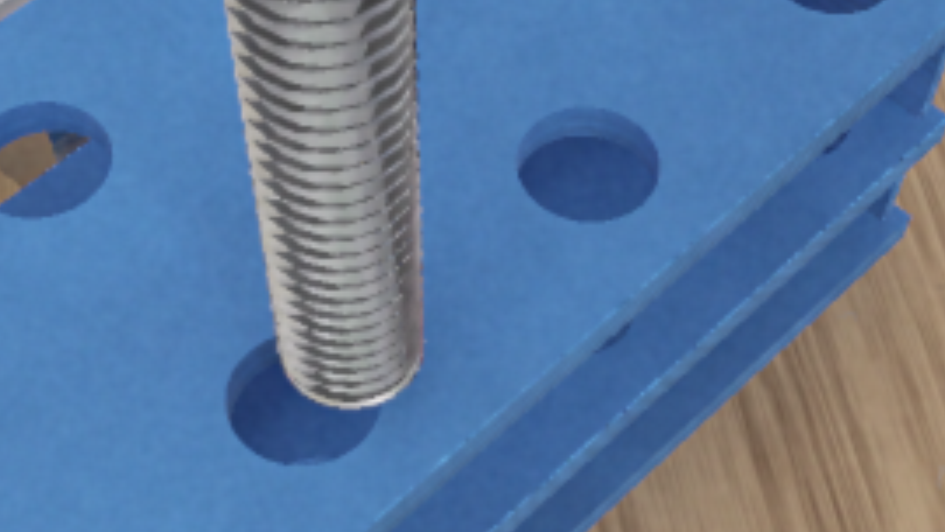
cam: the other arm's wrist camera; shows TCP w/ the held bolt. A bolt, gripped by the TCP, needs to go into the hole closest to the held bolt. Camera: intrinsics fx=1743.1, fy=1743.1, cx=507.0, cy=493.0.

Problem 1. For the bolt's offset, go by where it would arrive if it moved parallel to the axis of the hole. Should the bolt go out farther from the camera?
No
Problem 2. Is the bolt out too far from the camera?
Yes
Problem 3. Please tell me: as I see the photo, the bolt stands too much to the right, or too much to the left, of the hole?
Too much to the right
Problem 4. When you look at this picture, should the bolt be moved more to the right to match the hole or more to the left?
left
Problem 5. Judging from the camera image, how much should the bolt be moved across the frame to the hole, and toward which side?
7 mm toward the left
